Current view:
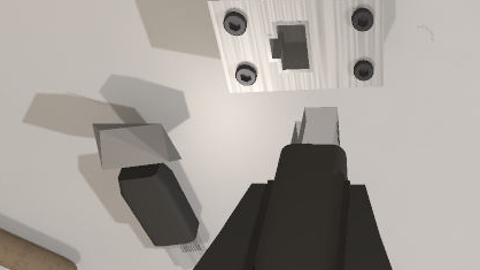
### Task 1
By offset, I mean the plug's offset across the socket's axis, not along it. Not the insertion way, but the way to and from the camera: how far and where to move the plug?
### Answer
1 mm farther from the camera

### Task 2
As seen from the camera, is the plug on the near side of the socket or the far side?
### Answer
near

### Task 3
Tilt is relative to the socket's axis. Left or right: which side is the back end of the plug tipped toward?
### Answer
Left

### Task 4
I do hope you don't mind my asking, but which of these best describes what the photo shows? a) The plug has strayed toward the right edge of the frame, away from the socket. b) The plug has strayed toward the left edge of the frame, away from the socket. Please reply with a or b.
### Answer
a

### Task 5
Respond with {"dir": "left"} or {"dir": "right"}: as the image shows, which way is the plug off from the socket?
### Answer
{"dir": "right"}

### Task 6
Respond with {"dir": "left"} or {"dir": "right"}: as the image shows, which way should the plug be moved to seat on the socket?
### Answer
{"dir": "left"}
